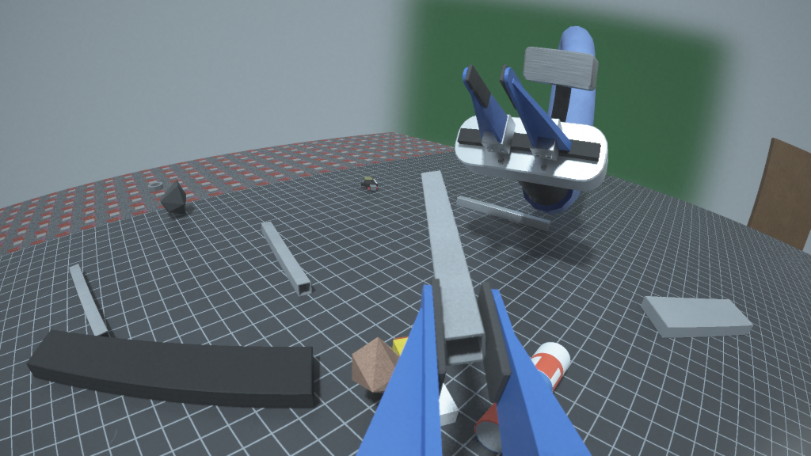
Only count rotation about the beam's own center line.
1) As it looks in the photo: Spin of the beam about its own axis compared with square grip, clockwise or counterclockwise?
Counterclockwise
